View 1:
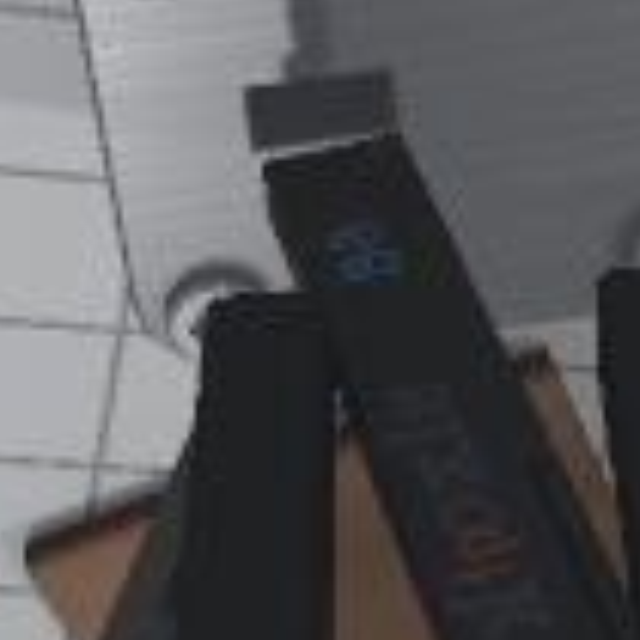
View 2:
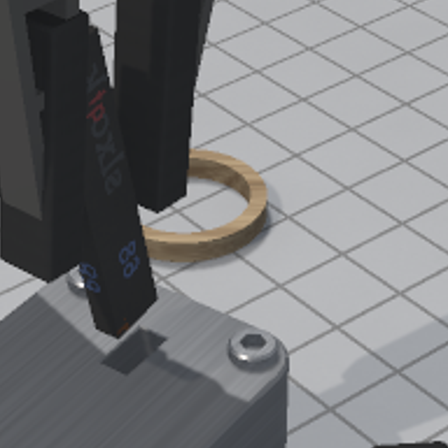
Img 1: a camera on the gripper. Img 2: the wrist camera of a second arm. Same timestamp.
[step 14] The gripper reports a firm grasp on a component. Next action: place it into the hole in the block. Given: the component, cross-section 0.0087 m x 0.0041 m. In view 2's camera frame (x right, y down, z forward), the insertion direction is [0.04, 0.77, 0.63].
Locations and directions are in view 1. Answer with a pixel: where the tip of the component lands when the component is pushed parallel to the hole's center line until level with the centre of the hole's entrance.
[325, 120]
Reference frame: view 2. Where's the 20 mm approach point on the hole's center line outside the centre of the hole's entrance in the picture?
[128, 233]
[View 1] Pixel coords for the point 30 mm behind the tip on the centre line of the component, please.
[478, 503]
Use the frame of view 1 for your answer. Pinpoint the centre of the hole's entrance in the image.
[322, 110]
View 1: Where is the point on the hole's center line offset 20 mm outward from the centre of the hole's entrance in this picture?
[352, 300]
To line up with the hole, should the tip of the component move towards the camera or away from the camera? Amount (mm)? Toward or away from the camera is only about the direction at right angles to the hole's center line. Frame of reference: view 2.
Towards, 0.4 mm
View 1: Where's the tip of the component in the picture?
[333, 173]
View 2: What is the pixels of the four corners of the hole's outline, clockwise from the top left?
[99, 361], [140, 326], [166, 338], [126, 374]
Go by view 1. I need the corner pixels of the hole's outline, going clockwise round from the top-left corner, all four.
[245, 90], [390, 70], [397, 130], [254, 150]
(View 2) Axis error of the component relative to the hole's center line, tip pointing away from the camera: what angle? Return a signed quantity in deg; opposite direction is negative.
5.3
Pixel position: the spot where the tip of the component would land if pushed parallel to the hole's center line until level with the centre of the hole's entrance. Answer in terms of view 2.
[128, 348]
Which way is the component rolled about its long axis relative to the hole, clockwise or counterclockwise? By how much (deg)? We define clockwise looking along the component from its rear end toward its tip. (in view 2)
Clockwise, 1.4°
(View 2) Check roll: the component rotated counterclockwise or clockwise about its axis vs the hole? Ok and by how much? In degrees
Clockwise, 1.4°
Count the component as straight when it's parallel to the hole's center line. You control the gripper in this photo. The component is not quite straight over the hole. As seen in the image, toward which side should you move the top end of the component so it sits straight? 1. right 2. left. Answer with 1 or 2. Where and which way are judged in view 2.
1
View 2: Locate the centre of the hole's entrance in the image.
[133, 349]
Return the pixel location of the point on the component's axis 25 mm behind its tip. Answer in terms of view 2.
[93, 174]
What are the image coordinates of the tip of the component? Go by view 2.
[127, 314]
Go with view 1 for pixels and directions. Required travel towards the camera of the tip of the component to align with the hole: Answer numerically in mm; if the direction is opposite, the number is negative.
0.8
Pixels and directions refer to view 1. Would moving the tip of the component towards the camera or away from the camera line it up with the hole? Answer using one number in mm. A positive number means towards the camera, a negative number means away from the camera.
0.8
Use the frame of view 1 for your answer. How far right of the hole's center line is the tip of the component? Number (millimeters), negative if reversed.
0.1
